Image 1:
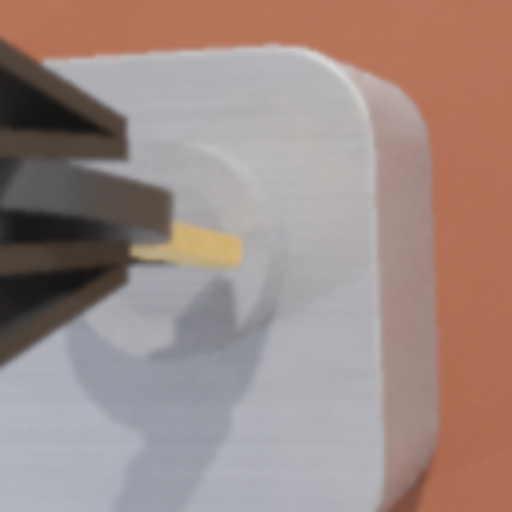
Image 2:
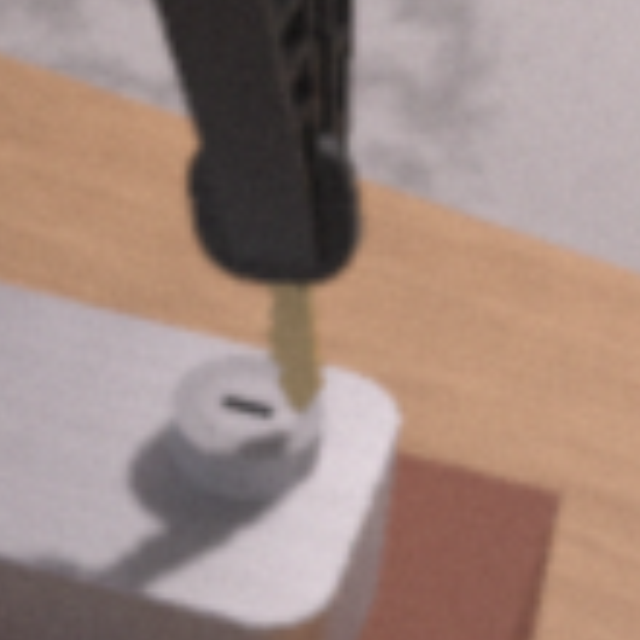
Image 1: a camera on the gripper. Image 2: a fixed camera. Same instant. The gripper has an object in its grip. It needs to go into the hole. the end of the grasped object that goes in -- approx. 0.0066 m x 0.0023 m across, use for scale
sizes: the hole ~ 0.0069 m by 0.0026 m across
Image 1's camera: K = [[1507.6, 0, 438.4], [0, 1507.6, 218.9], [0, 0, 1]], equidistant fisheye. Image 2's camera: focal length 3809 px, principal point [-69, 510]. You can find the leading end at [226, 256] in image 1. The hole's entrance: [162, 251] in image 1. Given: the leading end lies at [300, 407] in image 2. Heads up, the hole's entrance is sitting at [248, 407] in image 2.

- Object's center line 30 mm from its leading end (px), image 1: [8, 206]
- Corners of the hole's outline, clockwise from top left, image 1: [127, 238], [197, 236], [198, 264], [128, 266]
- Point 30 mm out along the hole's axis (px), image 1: [23, 264]
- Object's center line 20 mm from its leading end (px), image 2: [283, 273]
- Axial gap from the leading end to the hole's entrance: 2.9 mm
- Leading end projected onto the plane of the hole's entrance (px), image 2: [298, 423]
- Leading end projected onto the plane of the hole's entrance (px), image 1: [236, 255]
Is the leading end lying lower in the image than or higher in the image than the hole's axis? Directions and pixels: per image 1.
Lower
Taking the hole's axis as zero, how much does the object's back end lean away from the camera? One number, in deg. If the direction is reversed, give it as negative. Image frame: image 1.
14
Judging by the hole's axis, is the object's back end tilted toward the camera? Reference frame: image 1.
No
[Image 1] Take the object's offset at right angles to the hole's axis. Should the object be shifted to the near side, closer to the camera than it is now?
No
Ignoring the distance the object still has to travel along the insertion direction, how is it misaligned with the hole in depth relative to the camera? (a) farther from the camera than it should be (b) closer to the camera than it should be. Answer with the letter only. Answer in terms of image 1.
b
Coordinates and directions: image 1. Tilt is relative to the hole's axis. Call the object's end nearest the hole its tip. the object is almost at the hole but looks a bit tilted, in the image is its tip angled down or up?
its tip is angled down.
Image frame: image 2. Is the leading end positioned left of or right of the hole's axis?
Right
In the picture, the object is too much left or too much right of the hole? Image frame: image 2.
Too much right
